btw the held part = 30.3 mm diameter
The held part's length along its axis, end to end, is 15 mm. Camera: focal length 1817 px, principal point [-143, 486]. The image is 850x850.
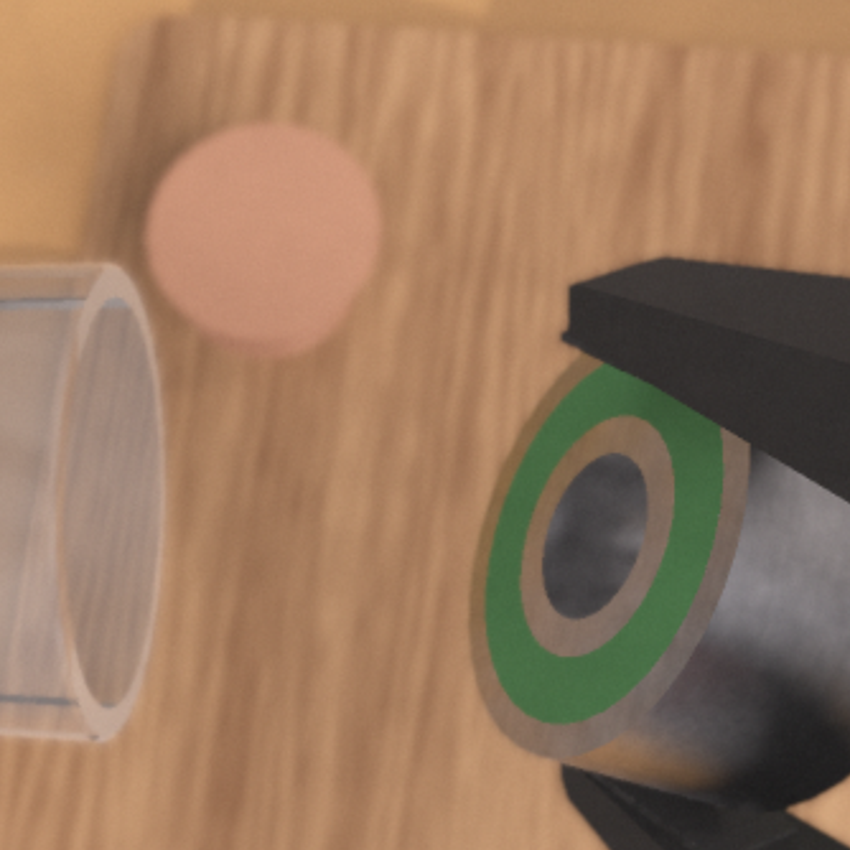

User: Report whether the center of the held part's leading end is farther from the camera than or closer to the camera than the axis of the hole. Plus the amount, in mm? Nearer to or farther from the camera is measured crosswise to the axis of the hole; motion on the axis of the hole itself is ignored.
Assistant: closer, 2.2 mm
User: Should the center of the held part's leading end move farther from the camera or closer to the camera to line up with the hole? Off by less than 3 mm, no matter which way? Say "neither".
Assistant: neither
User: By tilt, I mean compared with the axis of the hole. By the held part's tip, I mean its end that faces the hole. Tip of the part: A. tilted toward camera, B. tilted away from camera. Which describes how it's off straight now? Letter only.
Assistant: A
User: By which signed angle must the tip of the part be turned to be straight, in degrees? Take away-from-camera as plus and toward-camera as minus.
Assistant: +31°
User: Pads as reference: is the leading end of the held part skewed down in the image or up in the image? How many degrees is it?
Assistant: up, 27 deg
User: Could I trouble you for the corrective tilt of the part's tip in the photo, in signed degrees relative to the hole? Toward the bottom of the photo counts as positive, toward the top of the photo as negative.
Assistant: +14°
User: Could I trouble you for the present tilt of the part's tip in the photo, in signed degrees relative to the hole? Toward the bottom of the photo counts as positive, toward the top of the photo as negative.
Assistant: -14°
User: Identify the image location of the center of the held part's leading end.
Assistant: [592, 535]
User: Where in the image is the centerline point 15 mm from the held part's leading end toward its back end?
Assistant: [788, 593]
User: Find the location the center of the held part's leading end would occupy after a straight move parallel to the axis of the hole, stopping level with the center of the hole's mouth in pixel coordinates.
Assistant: [109, 524]
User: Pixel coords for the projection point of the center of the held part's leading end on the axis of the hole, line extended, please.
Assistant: [592, 512]
